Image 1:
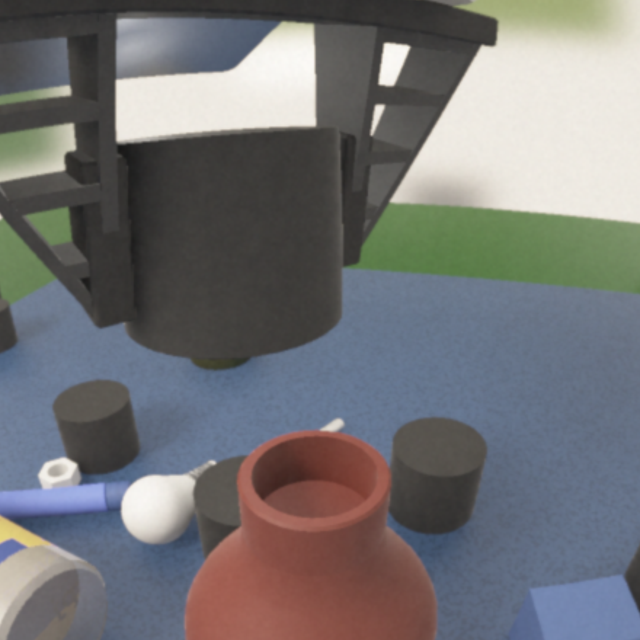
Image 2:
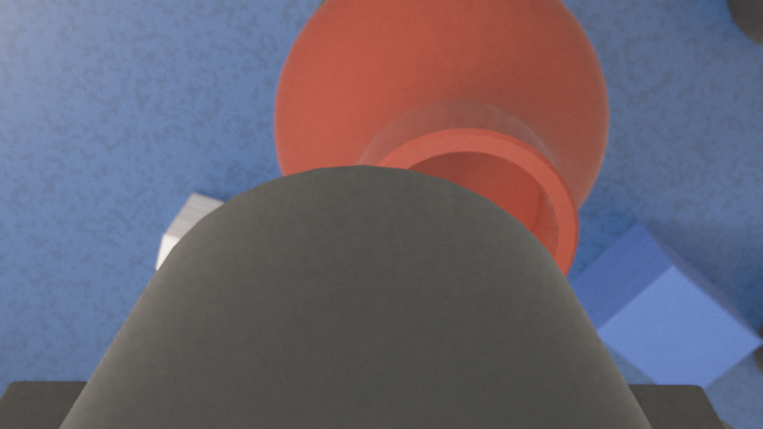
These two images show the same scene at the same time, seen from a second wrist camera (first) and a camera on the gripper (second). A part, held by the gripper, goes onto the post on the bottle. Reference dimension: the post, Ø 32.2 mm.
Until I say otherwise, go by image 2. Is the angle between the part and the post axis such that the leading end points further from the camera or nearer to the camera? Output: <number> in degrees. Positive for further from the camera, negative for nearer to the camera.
1.6
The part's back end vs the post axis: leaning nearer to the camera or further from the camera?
nearer
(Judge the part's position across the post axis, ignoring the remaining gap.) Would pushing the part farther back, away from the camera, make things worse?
No
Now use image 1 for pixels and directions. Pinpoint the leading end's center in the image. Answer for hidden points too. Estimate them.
[233, 313]
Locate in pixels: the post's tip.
[314, 473]
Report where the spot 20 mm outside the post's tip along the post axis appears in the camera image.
[314, 392]
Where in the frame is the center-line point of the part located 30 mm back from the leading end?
[219, 134]
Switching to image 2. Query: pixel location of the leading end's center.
[360, 375]
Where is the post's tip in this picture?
[461, 242]
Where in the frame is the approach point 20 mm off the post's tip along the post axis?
[478, 323]
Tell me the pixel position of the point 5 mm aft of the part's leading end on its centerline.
[359, 415]
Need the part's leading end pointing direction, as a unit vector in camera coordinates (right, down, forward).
[-0.02, -0.38, 0.92]
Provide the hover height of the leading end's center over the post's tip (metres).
0.038 m
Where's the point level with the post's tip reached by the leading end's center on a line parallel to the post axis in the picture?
[372, 197]
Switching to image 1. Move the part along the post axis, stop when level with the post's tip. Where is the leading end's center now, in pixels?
[247, 481]
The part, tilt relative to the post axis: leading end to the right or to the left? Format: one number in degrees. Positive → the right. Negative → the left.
-0.7
